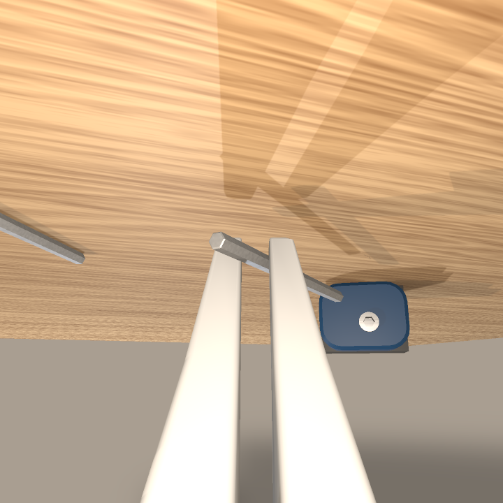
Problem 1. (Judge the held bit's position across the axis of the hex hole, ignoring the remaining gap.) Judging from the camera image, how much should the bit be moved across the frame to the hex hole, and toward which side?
10.8 mm toward the right
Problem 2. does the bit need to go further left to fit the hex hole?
no
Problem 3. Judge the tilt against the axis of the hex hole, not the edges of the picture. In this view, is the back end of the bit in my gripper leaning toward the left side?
Yes
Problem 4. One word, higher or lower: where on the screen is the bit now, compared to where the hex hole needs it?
higher
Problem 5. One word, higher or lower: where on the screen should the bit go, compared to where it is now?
lower
